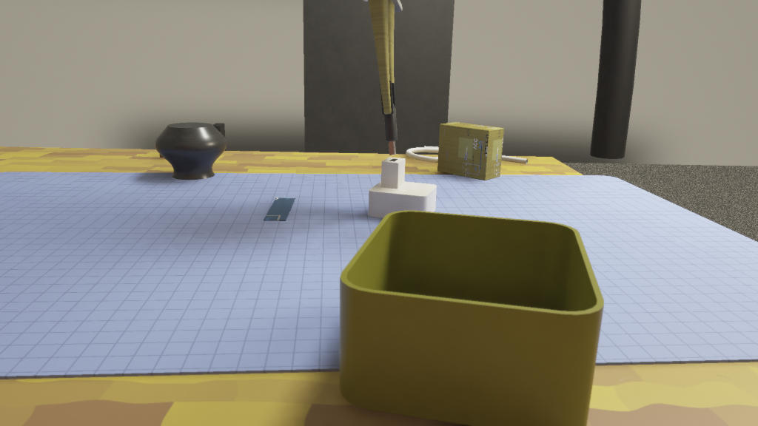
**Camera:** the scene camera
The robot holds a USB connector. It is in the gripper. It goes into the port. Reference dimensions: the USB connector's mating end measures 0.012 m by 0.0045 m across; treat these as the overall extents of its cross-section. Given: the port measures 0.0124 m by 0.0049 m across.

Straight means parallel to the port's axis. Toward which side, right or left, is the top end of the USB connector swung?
left

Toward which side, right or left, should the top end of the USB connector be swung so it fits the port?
right

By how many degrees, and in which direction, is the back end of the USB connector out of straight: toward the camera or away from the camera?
8°, away from the camera

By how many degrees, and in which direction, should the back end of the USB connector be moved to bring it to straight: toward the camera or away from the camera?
8°, toward the camera

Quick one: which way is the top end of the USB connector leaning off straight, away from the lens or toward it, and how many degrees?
Away from the lens, 8°
